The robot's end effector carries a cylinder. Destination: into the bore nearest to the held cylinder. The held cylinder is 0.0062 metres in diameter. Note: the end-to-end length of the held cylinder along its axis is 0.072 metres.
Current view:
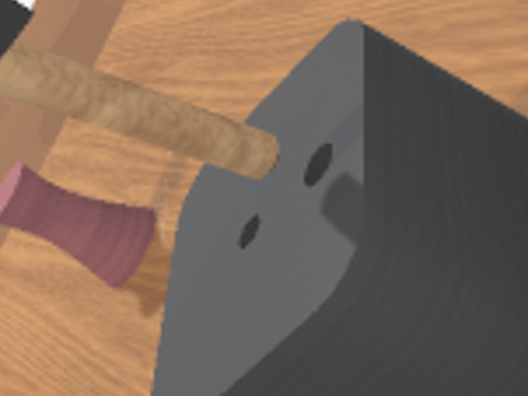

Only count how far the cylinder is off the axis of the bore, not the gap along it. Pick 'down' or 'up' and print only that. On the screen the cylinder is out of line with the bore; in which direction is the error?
down

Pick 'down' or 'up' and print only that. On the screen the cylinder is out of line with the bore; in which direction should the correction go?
up

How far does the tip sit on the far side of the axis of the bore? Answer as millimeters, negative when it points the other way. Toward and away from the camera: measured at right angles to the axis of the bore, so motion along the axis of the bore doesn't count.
-1

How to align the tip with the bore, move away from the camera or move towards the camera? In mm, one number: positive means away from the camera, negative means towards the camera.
1

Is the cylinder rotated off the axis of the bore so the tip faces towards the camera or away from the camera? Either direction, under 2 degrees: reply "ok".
Away
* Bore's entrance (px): (318, 164)
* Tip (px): (268, 157)
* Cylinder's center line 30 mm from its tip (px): (65, 87)
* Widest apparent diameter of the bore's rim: 49 px
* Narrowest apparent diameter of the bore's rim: 19 px
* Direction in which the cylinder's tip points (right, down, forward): [0.66, 0.35, 0.66]
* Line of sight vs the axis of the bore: 66 degrees
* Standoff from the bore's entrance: 7 mm
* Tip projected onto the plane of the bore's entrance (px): (312, 180)
